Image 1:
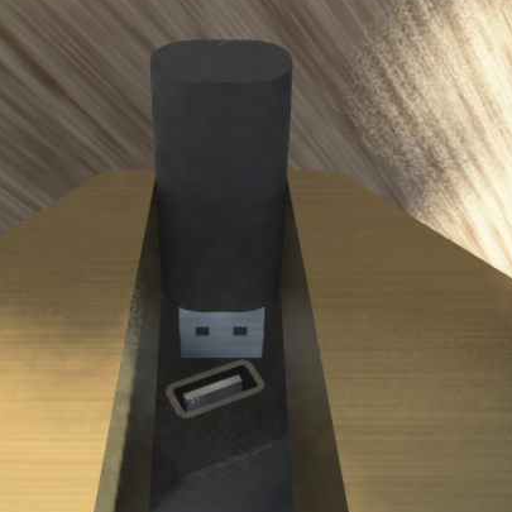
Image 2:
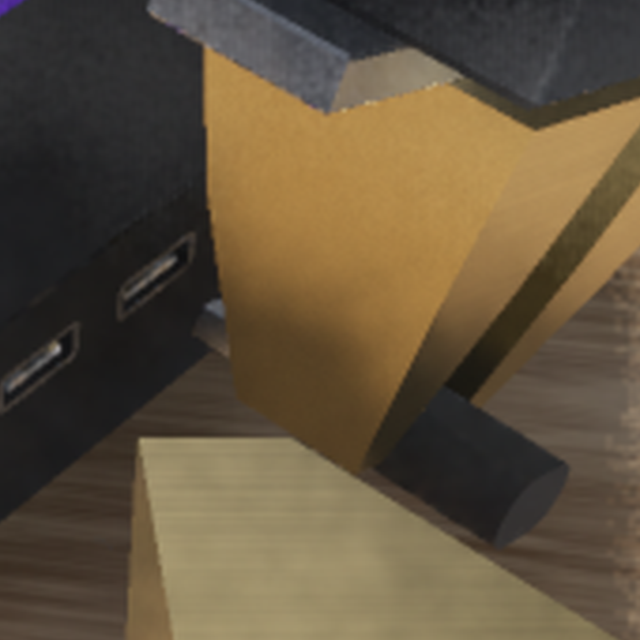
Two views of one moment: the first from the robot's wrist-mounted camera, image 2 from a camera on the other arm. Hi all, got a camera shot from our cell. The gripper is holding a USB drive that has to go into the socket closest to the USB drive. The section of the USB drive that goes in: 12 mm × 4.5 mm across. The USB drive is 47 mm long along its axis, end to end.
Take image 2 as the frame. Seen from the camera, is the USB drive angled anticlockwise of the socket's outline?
No
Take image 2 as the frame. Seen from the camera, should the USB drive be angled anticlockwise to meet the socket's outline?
Yes
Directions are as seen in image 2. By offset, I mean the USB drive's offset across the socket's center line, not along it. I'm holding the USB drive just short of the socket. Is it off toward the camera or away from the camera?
It's off toward the camera.
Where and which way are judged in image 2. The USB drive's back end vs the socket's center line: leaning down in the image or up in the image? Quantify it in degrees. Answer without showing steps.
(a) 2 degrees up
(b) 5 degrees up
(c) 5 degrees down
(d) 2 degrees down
a
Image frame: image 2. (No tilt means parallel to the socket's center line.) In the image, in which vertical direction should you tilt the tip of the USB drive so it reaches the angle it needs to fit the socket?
Up
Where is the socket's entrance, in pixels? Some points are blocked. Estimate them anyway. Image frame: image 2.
(155, 276)
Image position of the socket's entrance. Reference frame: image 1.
(215, 387)
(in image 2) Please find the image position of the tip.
(222, 309)
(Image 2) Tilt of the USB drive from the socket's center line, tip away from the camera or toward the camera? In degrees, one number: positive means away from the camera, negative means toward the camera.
1
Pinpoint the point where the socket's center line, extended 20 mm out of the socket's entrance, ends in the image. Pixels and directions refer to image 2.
(275, 359)
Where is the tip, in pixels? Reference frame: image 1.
(221, 346)
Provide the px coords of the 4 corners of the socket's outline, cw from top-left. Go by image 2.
(123, 288), (190, 236), (186, 264), (121, 315)
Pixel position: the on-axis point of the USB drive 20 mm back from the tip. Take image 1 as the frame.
(221, 242)
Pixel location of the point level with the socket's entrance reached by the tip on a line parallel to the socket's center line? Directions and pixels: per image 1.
(220, 397)
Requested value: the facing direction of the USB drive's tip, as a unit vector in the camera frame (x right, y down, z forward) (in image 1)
[0.00, 0.80, 0.60]
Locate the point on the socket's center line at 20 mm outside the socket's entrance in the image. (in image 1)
(215, 291)
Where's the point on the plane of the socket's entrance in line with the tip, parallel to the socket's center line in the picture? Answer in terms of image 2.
(157, 264)
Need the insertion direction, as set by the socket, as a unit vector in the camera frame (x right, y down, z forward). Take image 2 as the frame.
[-0.71, -0.56, 0.42]
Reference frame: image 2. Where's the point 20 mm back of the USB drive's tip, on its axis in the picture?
(350, 390)
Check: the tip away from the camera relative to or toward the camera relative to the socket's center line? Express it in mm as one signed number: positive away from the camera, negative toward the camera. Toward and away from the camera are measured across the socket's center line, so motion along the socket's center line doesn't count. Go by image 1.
-2.0
